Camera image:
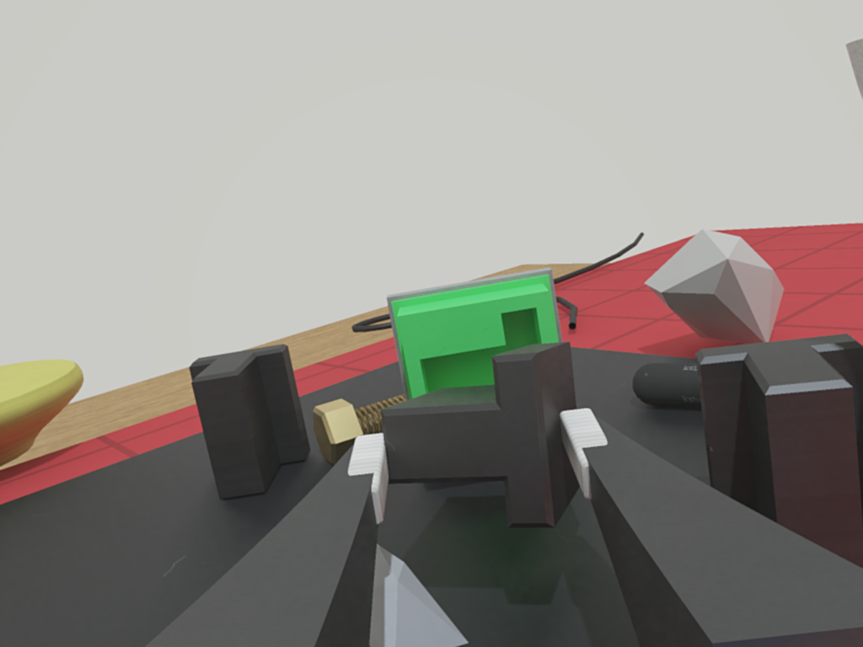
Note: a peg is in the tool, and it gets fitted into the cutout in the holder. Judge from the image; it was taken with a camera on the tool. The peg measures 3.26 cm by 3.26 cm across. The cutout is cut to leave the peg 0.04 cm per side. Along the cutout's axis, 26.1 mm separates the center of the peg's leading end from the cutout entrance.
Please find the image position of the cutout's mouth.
[484, 376]

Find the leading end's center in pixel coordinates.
[509, 413]

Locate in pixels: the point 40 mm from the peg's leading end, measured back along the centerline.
[462, 443]

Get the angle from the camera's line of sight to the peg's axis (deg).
16°

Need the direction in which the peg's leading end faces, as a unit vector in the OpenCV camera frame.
[0.32, -0.03, 0.95]

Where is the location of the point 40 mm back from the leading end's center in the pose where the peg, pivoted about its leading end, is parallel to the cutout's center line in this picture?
[527, 480]

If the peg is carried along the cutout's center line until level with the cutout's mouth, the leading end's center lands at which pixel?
[501, 383]

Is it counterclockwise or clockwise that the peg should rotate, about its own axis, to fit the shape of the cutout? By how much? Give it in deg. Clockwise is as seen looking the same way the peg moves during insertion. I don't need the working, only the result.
Counterclockwise, 2°

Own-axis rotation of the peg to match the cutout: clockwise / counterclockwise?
Counterclockwise

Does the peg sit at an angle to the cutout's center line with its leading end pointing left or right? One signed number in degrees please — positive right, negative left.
15

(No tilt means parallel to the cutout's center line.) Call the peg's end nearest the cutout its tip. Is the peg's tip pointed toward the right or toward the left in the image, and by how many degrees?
Toward the right, 15°

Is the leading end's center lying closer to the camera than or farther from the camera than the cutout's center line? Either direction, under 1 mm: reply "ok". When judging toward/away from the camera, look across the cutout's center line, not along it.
Farther

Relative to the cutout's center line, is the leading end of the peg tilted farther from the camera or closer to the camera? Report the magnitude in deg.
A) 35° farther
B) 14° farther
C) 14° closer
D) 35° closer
B

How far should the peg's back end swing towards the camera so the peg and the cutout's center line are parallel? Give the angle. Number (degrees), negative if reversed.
-14
